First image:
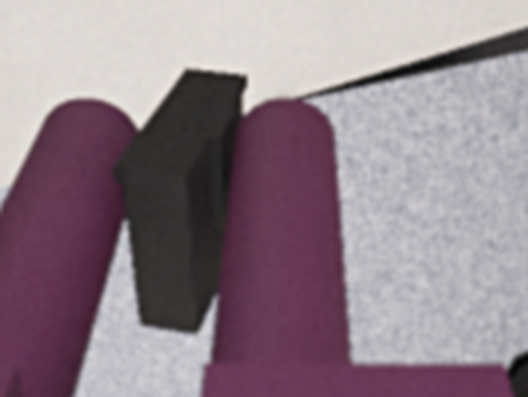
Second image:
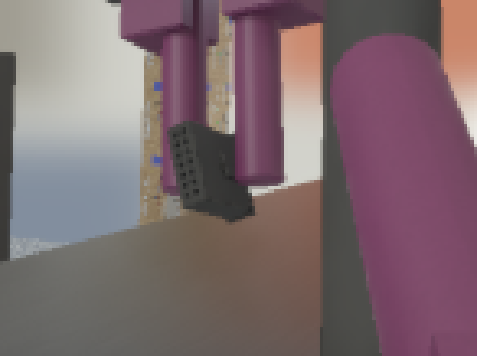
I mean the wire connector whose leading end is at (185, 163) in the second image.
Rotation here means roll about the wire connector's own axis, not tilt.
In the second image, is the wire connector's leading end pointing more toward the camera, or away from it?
toward

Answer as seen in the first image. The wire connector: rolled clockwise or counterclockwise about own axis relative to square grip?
clockwise

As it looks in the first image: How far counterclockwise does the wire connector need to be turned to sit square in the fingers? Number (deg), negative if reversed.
13.2
